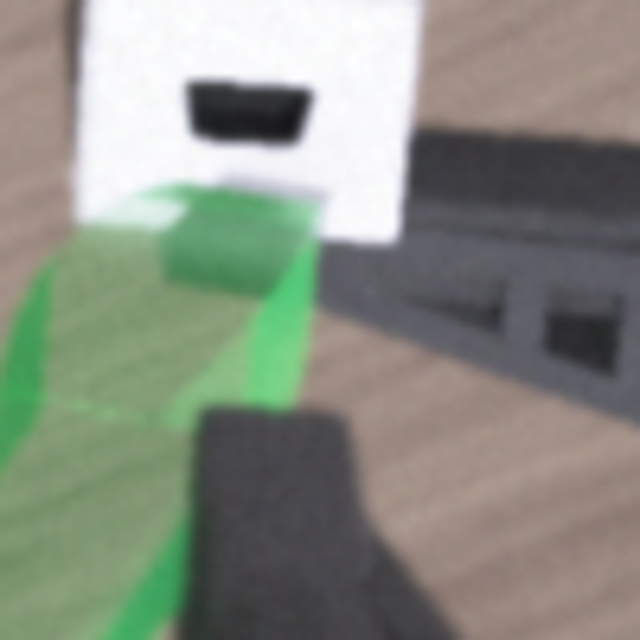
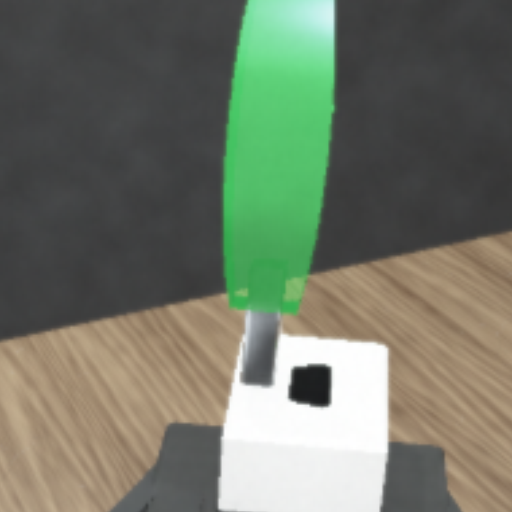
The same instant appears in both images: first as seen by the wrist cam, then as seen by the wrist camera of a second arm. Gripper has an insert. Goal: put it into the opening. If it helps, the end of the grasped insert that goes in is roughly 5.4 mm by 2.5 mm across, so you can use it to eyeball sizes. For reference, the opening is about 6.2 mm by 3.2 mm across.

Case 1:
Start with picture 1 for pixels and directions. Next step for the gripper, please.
Swing the insert's rear end 18.0° right and 6.6° away from the camera, pivoting on its leading end. Move the insert 4 mm towards the camera. Then slide it straight in.

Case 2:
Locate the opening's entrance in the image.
[247, 113]

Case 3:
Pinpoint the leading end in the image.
[275, 204]

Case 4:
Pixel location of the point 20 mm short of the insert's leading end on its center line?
[149, 364]

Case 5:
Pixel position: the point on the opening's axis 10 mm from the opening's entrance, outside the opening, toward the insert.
[267, 190]

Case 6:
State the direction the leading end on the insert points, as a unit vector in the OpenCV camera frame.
[0.31, -0.17, 0.94]

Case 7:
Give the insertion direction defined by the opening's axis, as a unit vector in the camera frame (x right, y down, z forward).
[-0.02, -0.21, 0.98]

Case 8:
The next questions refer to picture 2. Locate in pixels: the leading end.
[258, 379]

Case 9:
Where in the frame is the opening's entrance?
[310, 384]

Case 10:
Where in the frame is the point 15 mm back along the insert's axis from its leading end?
[277, 172]

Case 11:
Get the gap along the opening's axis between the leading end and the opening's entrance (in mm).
1

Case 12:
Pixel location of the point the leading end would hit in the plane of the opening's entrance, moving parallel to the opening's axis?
[257, 390]

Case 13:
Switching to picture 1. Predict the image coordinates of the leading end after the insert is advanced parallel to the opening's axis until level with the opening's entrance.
[273, 196]

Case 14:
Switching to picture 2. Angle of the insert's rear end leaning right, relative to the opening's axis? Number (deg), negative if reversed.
+0.6

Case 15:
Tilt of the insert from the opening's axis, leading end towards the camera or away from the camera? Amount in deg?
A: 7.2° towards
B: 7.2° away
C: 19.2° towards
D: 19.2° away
C
